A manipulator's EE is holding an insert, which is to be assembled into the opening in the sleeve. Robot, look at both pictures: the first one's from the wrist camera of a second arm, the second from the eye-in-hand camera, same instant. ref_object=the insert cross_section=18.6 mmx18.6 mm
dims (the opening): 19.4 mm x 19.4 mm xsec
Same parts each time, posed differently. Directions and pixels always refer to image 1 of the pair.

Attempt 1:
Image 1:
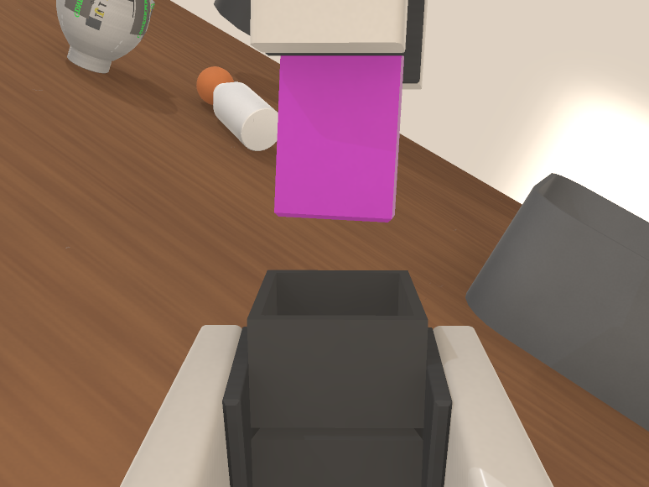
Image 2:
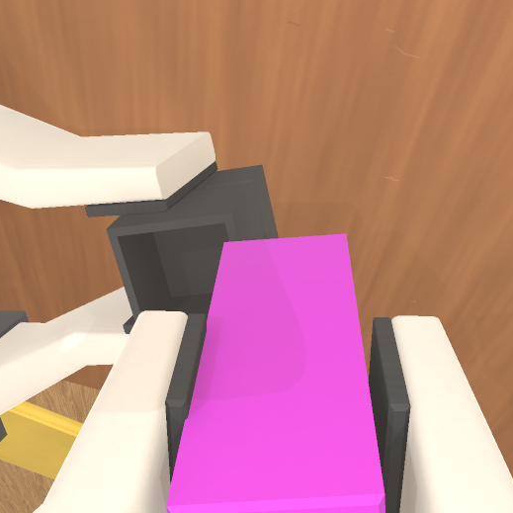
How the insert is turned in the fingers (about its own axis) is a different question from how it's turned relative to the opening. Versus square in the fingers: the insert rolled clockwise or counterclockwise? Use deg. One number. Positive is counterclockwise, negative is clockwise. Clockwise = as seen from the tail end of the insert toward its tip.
6
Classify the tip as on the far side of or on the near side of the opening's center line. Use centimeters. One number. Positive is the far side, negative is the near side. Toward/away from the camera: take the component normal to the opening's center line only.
2.0
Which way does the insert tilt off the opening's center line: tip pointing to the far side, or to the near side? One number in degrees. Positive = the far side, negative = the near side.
-8
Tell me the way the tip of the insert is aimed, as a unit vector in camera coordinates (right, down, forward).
[-0.05, 0.99, 0.10]

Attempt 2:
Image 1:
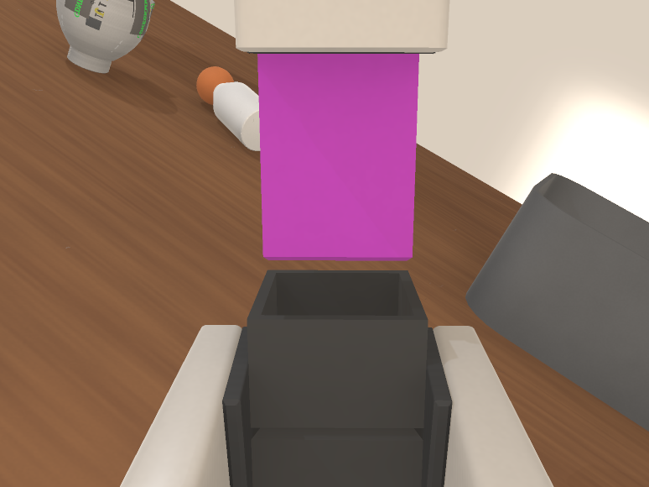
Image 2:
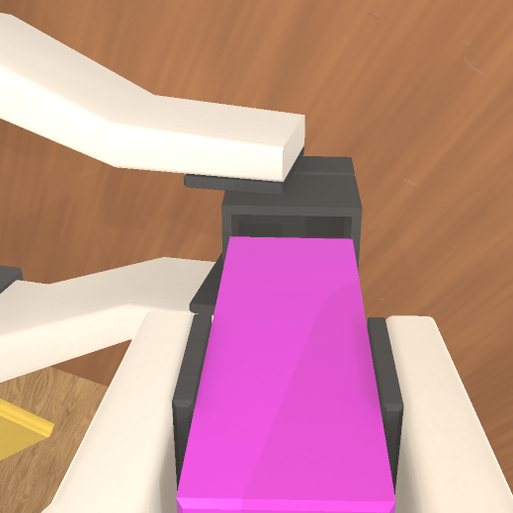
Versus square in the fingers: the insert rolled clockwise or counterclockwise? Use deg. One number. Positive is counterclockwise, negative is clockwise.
0
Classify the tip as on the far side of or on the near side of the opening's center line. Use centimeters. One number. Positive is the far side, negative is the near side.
0.0
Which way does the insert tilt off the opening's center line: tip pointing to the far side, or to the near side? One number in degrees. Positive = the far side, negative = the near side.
0
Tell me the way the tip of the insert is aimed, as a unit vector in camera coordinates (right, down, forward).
[0.00, 0.97, 0.24]

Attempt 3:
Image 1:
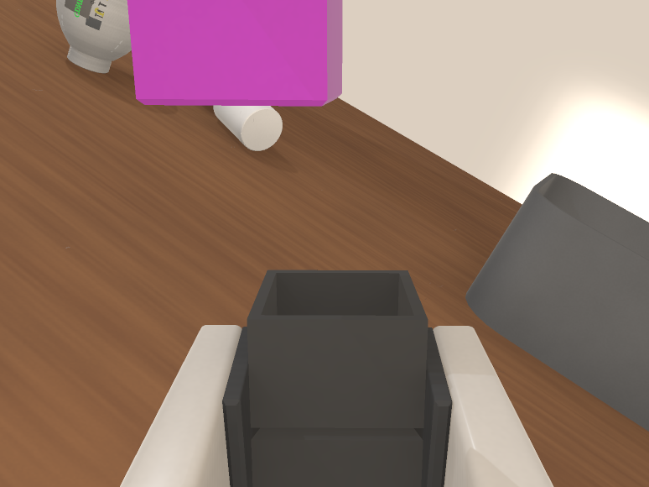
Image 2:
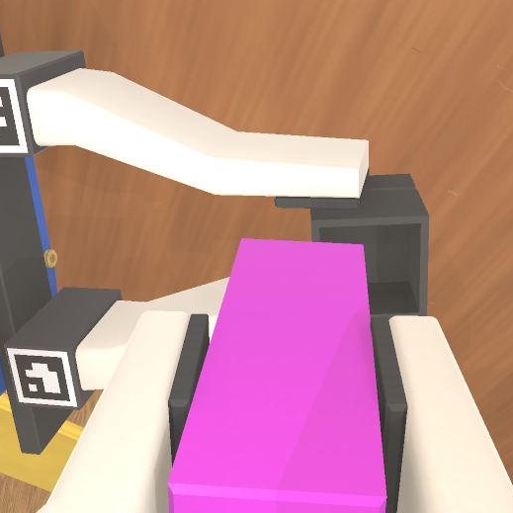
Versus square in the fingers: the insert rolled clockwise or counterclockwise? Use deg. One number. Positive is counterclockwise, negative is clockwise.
-1
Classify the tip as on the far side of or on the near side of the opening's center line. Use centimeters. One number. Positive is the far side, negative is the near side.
-1.3
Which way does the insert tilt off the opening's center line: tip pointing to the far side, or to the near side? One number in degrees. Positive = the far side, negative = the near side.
3
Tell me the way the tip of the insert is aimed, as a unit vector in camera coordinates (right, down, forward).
[0.00, 0.96, 0.29]

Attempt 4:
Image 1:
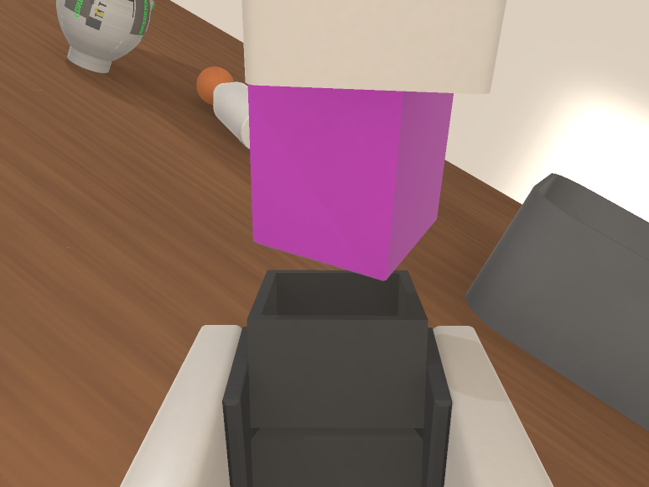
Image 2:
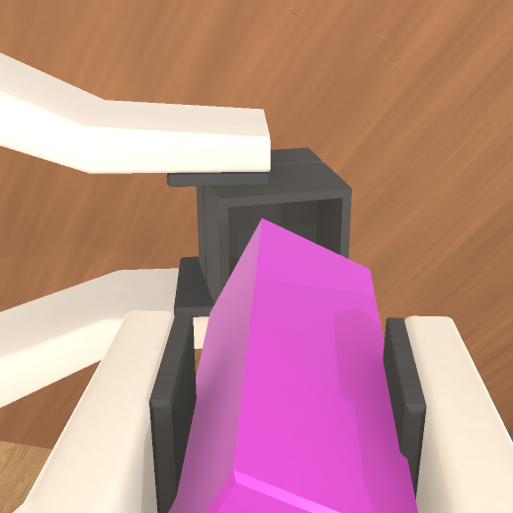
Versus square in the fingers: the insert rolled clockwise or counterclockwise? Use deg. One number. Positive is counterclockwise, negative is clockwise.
-26
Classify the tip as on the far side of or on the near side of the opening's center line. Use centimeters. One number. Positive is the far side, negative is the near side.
-0.2
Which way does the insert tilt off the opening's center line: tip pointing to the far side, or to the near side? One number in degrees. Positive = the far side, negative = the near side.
16
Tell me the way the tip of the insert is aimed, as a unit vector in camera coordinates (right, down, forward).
[-0.04, 0.87, 0.50]

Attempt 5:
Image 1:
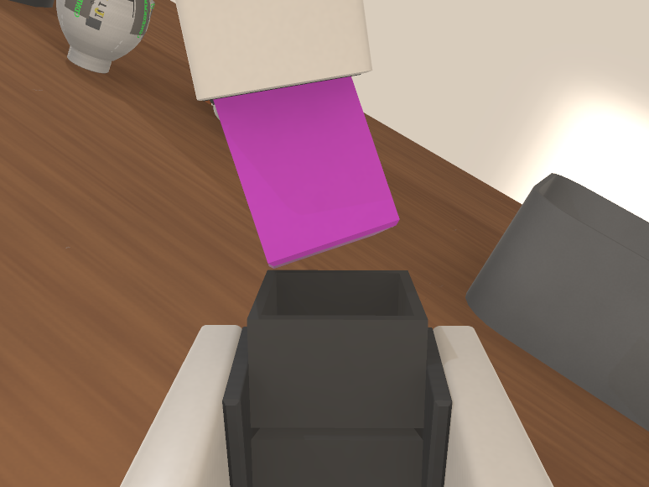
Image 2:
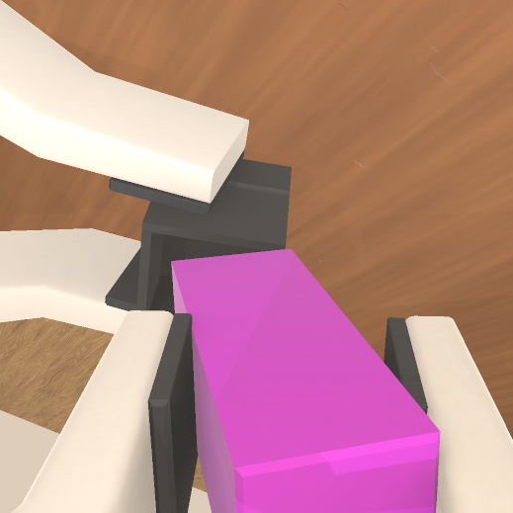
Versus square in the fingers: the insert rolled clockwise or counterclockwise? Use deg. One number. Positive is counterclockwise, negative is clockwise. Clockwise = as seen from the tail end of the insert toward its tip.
2
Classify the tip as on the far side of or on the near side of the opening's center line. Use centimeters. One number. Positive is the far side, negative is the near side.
0.5
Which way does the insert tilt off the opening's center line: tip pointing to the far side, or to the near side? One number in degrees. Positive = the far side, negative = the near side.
-15
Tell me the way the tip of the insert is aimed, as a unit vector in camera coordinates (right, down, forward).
[0.32, 0.95, -0.01]

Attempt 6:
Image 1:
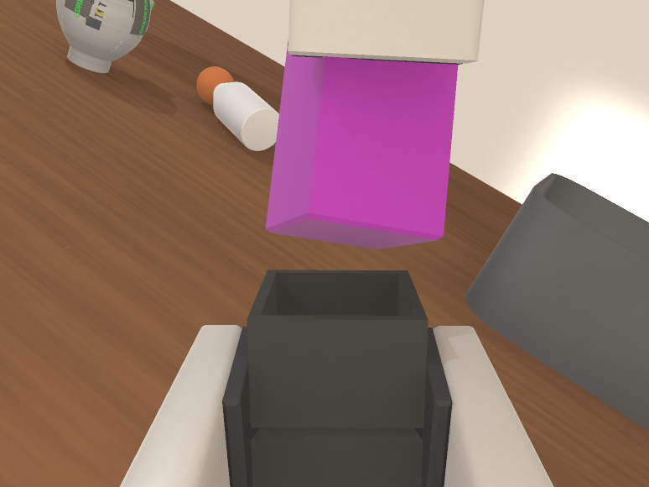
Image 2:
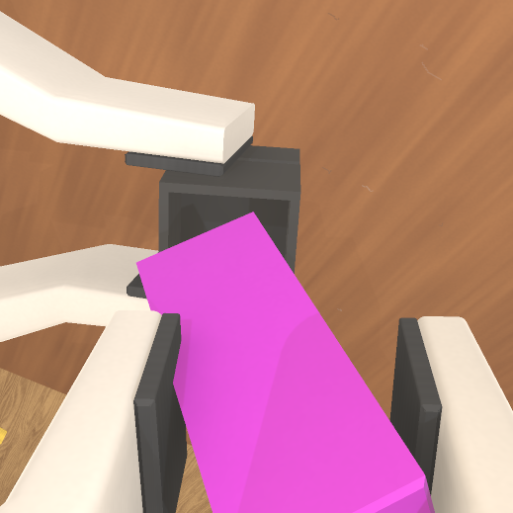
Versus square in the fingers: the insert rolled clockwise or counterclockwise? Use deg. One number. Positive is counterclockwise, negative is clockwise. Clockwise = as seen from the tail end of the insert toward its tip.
17
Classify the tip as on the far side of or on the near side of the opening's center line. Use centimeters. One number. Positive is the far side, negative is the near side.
-0.1
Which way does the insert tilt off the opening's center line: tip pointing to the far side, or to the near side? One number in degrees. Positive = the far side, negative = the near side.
-21
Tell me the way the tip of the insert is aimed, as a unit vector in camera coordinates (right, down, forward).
[-0.10, 0.99, -0.11]
